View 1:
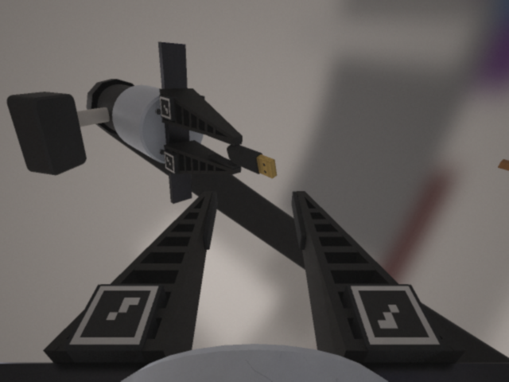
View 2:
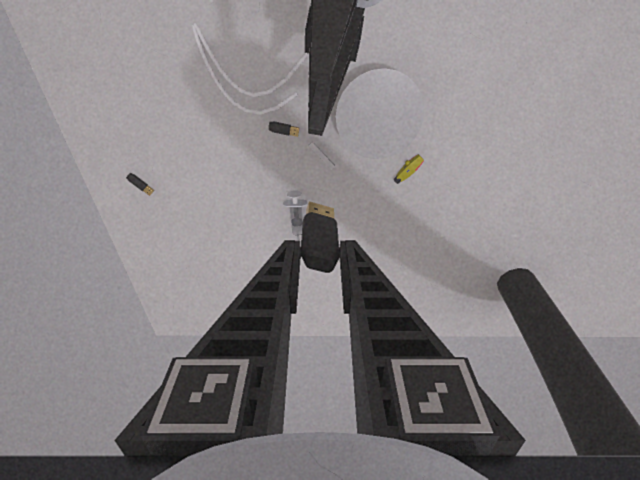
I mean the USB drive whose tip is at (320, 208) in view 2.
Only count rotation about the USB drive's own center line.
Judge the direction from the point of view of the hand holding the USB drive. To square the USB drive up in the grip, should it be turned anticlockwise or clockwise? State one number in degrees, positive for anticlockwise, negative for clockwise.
18
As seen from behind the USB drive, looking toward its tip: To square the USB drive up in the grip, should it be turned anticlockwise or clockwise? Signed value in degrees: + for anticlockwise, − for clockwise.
18
